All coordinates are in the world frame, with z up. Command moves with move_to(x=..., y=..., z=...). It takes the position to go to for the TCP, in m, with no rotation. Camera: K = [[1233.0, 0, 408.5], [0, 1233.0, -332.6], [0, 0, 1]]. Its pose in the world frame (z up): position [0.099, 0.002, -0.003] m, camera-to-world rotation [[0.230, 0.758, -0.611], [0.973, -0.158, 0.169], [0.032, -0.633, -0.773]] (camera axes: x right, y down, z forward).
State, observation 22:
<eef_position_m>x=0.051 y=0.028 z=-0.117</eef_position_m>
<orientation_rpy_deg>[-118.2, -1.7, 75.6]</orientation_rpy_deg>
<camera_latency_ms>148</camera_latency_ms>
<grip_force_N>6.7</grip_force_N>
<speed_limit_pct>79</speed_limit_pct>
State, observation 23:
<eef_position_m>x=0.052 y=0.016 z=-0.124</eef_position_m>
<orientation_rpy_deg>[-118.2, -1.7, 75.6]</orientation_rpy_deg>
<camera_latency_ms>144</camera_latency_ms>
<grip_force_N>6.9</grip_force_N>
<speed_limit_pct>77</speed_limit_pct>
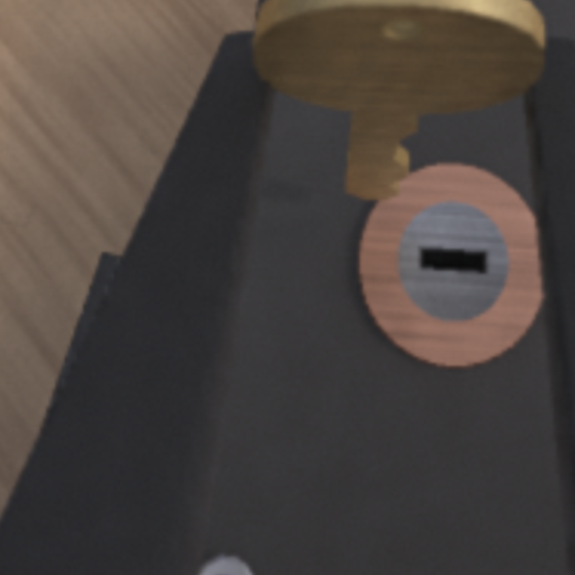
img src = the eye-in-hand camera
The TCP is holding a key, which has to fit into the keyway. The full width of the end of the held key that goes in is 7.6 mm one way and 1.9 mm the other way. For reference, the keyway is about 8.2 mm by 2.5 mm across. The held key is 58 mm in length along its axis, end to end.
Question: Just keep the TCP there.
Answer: move_to(x=0.052, y=0.016, z=-0.124)
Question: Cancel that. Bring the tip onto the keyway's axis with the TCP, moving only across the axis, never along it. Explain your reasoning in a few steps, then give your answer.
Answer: Now at x=0.052 y=0.016 z=-0.124
Move by x=0.008 y=0.008 z=0.000
x: 0.052 + 0.008 = 0.060
y: 0.016 + 0.008 = 0.024
z: -0.124 + 0.000 = -0.124
Final answer: move_to(x=0.060, y=0.024, z=-0.124)
